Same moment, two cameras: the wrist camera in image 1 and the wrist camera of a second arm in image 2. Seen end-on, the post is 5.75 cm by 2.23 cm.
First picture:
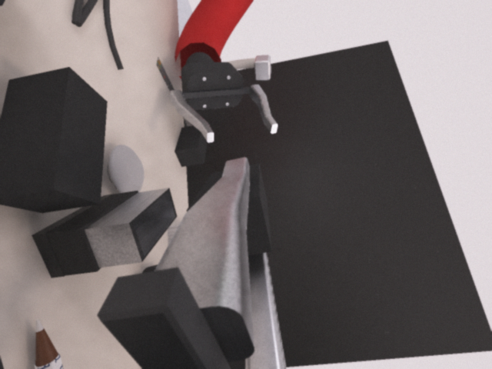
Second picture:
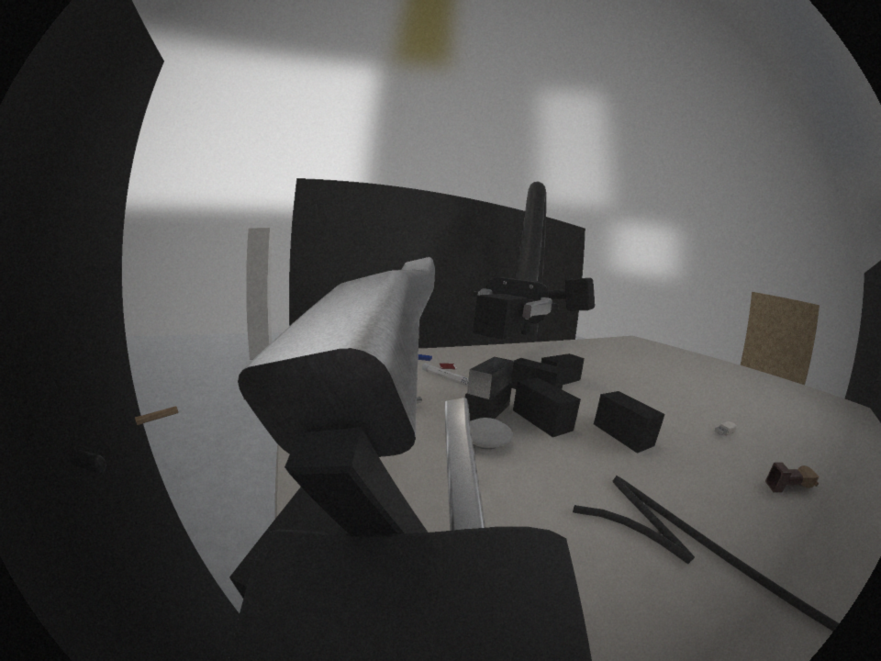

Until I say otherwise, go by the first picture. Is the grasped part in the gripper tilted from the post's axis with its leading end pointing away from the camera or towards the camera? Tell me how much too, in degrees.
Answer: Away, 1°
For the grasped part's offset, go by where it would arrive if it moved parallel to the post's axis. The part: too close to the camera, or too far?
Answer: Too close
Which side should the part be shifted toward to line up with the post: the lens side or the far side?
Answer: the far side
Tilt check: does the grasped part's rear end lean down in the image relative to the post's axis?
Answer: No
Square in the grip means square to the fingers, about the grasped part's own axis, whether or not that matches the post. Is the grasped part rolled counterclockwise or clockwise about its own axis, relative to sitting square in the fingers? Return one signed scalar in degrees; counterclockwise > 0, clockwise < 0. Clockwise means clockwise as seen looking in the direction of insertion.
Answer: -12
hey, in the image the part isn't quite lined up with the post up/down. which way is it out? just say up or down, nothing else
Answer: up
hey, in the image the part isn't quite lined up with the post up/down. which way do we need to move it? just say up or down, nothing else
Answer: down
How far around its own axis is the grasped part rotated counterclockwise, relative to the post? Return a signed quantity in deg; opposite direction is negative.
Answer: 1
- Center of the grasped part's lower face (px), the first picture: (207, 209)
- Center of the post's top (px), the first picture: (157, 219)
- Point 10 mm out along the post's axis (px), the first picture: (173, 216)
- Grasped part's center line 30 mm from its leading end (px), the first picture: (258, 200)
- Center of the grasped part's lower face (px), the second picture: (500, 331)
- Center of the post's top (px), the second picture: (493, 364)
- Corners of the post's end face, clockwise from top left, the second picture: (469, 369), (494, 356), (513, 360), (492, 374)
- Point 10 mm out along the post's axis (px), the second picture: (494, 354)
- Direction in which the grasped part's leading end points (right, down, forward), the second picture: [-0.10, 0.97, 0.21]
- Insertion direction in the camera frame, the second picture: [-0.06, 0.98, 0.19]
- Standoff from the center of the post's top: 32.5 mm
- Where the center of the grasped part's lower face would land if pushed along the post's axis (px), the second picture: (496, 364)
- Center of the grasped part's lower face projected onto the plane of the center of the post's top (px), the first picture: (154, 217)
